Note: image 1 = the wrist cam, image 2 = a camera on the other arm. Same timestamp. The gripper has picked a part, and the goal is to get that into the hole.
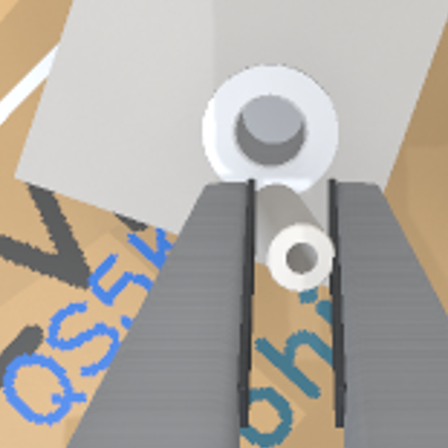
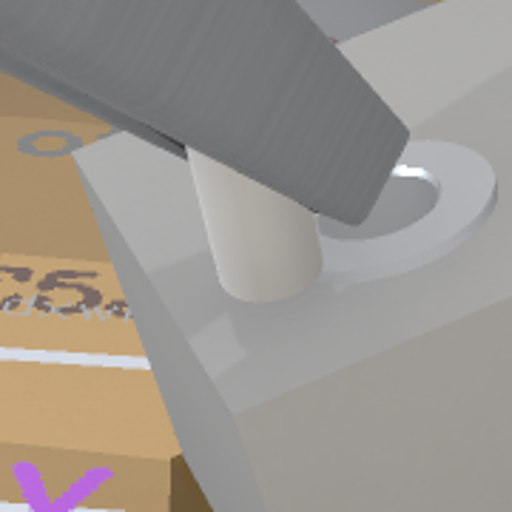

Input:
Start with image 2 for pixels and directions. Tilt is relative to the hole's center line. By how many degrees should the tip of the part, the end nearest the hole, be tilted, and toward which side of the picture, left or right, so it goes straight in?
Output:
4° to the right
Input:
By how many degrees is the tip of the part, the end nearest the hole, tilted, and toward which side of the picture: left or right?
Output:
4° to the left
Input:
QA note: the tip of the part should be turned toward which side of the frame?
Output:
Right
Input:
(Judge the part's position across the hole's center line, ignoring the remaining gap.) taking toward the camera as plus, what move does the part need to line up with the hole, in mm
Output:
-6 mm
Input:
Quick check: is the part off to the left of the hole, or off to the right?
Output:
It's off to the left.
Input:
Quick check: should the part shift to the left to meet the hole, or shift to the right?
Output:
It should shift to the right.
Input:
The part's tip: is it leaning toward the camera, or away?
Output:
away
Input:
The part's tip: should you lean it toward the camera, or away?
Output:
toward
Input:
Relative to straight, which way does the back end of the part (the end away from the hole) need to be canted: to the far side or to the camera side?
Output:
Far side
